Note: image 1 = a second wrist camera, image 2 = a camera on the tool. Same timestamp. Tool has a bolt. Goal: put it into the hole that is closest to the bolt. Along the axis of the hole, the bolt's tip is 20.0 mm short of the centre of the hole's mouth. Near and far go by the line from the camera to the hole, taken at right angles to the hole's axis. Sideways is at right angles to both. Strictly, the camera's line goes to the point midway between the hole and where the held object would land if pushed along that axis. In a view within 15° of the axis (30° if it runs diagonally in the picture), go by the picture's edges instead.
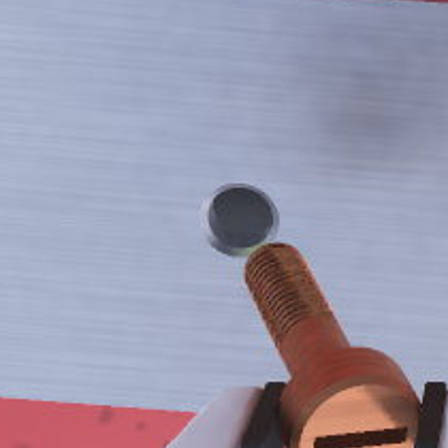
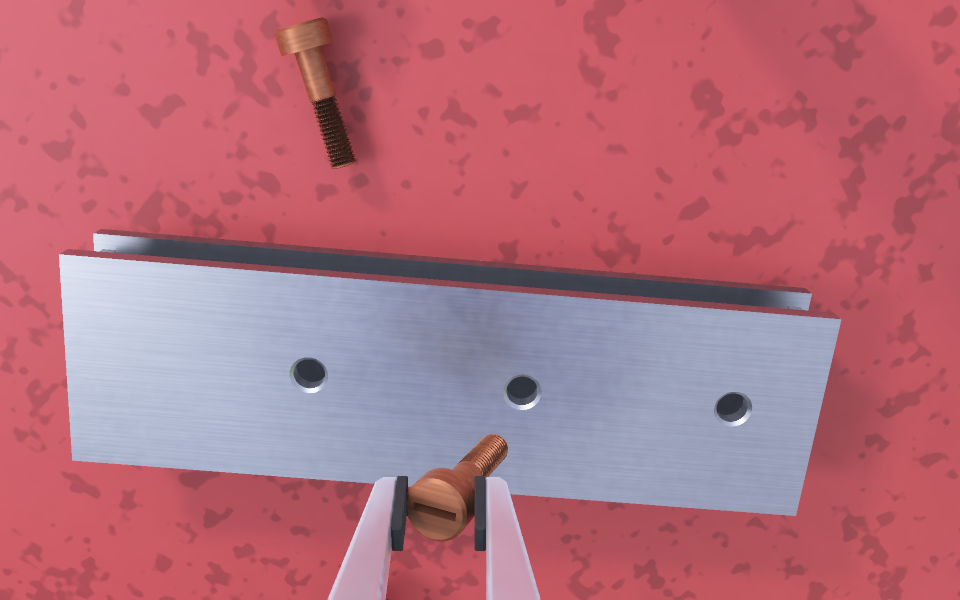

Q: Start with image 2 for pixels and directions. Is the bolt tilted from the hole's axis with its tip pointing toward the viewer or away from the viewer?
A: away
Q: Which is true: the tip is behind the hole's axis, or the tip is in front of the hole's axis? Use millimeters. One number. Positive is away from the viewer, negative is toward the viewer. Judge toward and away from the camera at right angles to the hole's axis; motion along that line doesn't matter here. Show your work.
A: Image 2: tip at x=494, y=447, hole at x=522, y=392
Image 1: tip at x=273, y=268, hole at x=239, y=220
Let g be the gap along the axis, d the offset away from image 2's camera, and s the offset to the right in image 2
s ≈ -6.7 mm
In image 2 it looks 10.2 mm out along the axis: 0.41 g + 0.91 d + 0.04 s = 10.2
In image 1 it looks 3.0 mm out along the axis: 0.4 g - 0.81 d + 0.43 s = 3.0
Solving: g = 19.9 mm, d = 2.6 mm
Answer: 2.6
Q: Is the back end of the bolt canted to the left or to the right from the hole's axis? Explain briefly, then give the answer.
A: Tip at x=494, y=447
30 mm back along its center line: x=435, y=509
If it were straight, that would be at x=498, y=531
The difference has a component of 60.8 px to the left
At about 5.93 px/mm, that's 60.8 / 5.93 = 10.3 mm
Its back end leans asin(10.3 / 30) = 20° that way, so its tip points to the right
Answer: left
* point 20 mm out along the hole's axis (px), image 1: x=207, y=298
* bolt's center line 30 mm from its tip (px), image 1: x=358, y=435
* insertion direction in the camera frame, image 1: [0.00, -0.31, 0.95]
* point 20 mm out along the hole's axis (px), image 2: x=527, y=433
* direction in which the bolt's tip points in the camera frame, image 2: [0.35, -0.21, 0.91]
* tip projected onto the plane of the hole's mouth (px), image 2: x=492, y=404
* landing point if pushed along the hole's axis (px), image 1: x=299, y=194
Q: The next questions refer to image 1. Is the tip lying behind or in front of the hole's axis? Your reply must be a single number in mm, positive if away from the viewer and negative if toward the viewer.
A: -5.2
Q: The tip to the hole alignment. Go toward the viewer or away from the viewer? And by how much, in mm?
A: away, 5.2 mm
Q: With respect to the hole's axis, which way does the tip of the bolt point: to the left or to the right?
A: left
